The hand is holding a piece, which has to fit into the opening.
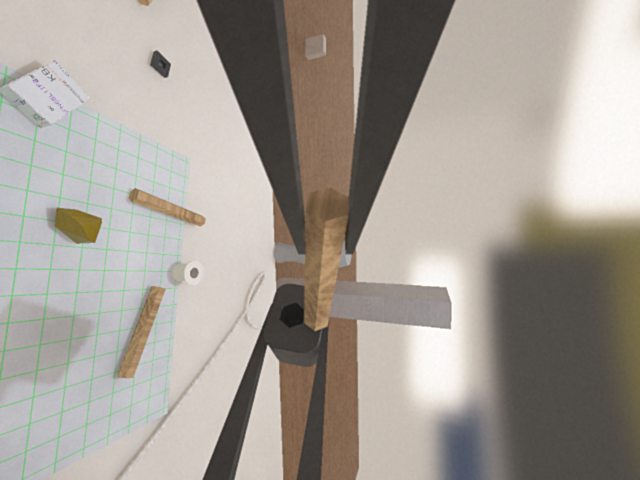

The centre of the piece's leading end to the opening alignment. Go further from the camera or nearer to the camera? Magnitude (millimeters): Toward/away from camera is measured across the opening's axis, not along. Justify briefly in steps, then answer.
Tip at [316, 318], opening at [292, 314]
Gap along the axis ≈ 3.0 mm
Pushed straight in, it lands at [316, 319]
Its miss has a component of 8.5 px nearer to the camera
Scale that way ≈ 1.73 px/mm
Offset = 8.5 / 1.73 = 4.9 mm
Answer: further, 4.9 mm
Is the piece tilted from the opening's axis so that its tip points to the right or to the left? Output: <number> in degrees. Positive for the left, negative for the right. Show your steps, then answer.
Tip at [316, 318]
50 mm back along its center line: [321, 269]
If it were straight, that would be at [317, 278]
The difference has a component of 6.0 px to the right
At about 2.49 px/mm, that's 6.0 / 2.49 = 2.4 mm
Its rear end leans asin(2.4 / 50) = 3° that way, so its tip points to the left
Answer: 3
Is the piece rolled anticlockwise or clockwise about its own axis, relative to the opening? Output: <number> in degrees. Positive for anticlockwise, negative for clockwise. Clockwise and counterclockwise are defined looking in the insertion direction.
3
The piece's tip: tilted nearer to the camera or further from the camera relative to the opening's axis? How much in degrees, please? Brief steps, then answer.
Tip at [316, 318]
50 mm back along its center line: [321, 269]
If it were straight, that would be at [317, 278]
The difference has a component of 8.8 px further from the camera
At about 2.24 px/mm, that's 8.8 / 2.24 = 3.9 mm
Its rear end leans asin(3.9 / 50) = 4° that way, so its tip points nearer to the camera
Answer: nearer, 4°
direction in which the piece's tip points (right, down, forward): [-0.05, 0.61, 0.79]
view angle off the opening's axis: 19°
